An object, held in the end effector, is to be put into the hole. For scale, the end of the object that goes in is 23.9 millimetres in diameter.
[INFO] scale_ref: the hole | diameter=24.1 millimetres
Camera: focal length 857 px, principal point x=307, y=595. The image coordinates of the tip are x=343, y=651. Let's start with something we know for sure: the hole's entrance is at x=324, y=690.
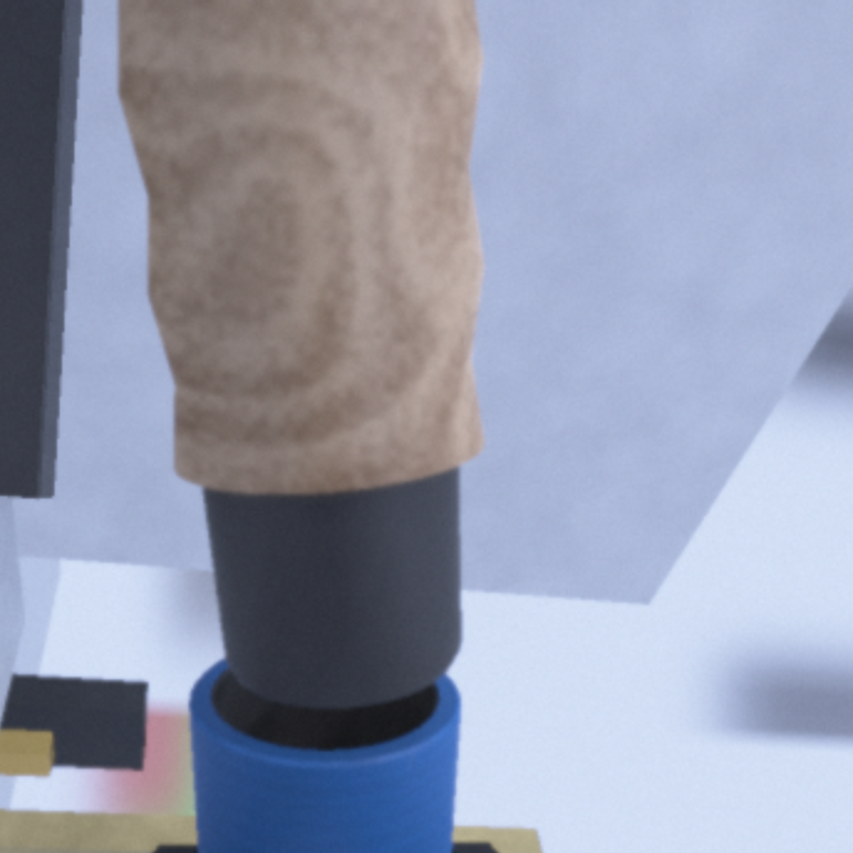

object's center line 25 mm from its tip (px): x=324, y=403
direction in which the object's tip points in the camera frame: [0.08, 0.92, 0.38]
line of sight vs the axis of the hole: 62 degrees
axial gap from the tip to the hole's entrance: 6.9 mm
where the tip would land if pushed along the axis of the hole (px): x=342, y=711
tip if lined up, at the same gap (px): x=324, y=632
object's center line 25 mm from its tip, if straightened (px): x=346, y=402

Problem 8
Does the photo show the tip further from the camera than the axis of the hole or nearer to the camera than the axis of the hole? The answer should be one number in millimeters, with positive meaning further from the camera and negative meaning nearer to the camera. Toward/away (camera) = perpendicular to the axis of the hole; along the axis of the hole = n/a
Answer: -4.7

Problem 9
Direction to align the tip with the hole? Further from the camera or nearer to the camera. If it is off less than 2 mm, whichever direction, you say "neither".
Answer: further

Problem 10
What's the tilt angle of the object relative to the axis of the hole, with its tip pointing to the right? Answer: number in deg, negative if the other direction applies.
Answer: +5
